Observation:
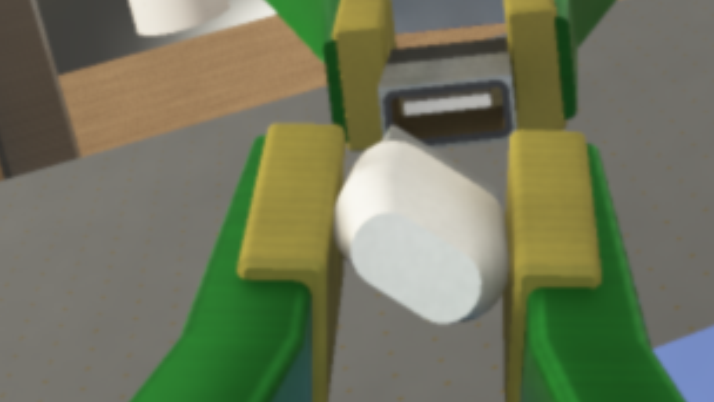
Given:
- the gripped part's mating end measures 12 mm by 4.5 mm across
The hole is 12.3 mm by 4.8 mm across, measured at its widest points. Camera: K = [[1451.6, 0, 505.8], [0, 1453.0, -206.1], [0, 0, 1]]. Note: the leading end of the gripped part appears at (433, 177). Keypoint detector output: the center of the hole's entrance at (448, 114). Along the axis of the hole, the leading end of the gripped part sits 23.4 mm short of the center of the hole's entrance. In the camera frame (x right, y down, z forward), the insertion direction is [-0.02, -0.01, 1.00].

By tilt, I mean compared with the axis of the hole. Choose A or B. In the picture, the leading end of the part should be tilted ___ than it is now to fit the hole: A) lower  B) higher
B
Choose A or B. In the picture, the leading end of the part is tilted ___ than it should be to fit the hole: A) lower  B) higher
A
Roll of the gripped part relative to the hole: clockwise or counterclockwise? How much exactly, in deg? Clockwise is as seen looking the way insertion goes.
clockwise, 37.6°
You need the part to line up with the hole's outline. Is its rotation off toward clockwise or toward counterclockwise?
It's off toward clockwise.
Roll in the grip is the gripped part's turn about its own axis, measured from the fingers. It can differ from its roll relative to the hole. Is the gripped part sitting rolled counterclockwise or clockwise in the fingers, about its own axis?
clockwise
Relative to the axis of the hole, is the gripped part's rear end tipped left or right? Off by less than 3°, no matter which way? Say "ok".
ok
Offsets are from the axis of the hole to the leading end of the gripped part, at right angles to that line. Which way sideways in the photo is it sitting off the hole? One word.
left
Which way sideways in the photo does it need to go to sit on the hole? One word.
right
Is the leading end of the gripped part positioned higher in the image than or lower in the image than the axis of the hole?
lower
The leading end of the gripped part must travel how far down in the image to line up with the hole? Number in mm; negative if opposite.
-1
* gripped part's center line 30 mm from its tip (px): (417, 261)
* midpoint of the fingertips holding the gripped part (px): (425, 204)
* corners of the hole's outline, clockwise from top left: (390, 98), (501, 86), (505, 129), (394, 141)
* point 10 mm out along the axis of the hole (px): (445, 136)
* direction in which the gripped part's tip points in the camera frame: [-0.01, 0.06, 1.00]
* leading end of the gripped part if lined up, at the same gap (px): (442, 171)
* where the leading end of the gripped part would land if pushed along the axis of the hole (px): (440, 119)
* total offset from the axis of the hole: 1 mm
